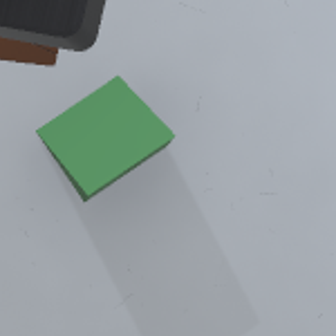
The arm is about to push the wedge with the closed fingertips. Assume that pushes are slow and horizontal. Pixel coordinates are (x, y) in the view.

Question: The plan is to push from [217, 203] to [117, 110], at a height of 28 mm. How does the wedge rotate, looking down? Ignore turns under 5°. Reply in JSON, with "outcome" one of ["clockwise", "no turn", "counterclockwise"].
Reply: {"outcome": "counterclockwise"}
